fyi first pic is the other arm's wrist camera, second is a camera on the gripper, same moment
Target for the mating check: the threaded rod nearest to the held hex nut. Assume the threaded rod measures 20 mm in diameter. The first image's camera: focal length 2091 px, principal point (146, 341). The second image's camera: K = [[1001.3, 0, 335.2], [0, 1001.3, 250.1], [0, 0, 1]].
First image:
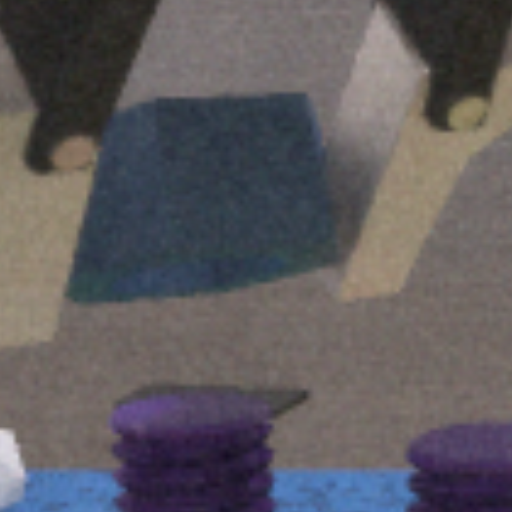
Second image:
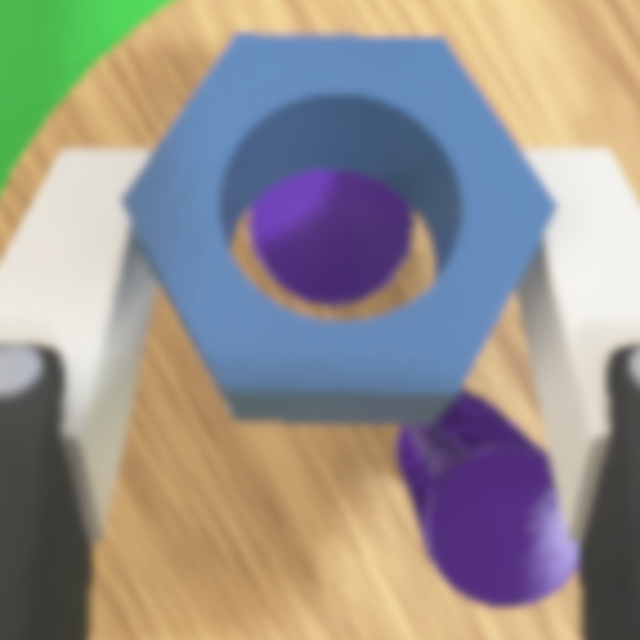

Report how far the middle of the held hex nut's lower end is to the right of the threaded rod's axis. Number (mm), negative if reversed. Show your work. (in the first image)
Leading end at (197, 275), threaded rod at (189, 408)
Gap along the axis ≈ 16.7 mm
Pushed straight on, it lands at (206, 415)
Its miss has a component of 16.0 px to the right
Scale that way ≈ 8.47 px/mm
Offset = 16.0 / 8.47 = 1.9 mm
Final answer: 1.9
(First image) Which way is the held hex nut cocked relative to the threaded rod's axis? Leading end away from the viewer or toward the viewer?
Toward
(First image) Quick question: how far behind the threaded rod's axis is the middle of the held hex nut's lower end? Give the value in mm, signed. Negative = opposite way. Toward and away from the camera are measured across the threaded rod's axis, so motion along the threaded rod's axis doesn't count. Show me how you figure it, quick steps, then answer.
Leading end at (197, 275), threaded rod at (189, 408)
Gap along the axis ≈ 16.7 mm
Pushed straight on, it lands at (206, 415)
Its miss has a component of 7.7 px toward the viewer
Scale that way ≈ 1.86 px/mm
Offset = 7.7 / 1.86 = 4.1 mm
Final answer: -4.1
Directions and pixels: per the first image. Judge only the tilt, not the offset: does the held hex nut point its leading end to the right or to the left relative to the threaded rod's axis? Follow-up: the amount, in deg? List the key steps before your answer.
Leading end at (197, 275)
10 mm back along its center line: (186, 191)
If it were straight, that would be at (192, 189)
The difference has a component of 6.7 px to the left
At about 8.66 px/mm, that's 6.7 / 8.66 = 0.8 mm
Its upper end leans asin(0.8 / 10) = 5° that way, so its leading end points to the right
Final answer: Right, 5°
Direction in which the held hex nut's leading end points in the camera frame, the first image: [0.13, 0.98, -0.12]
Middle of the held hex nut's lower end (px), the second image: (332, 263)
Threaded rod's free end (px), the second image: (332, 224)
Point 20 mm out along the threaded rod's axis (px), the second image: (331, 216)
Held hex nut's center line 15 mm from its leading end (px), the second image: (340, 211)
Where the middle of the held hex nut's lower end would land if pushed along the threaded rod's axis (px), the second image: (332, 263)
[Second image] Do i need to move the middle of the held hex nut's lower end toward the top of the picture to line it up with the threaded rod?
Yes
